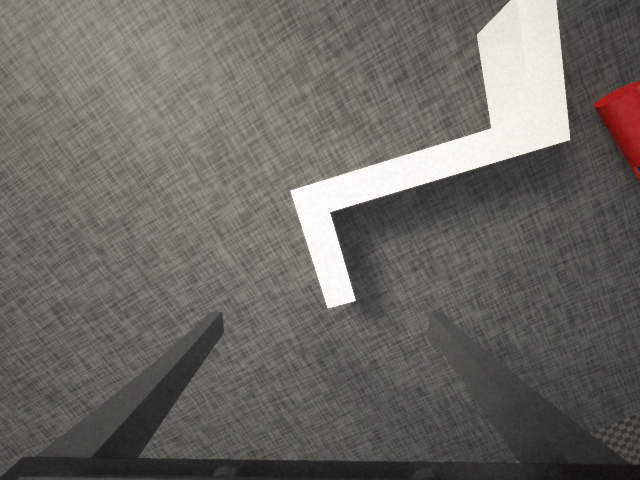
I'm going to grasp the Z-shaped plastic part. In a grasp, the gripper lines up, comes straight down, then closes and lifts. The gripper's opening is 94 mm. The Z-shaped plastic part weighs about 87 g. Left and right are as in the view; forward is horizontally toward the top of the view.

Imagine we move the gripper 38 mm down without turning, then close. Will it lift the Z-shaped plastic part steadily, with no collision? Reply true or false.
true
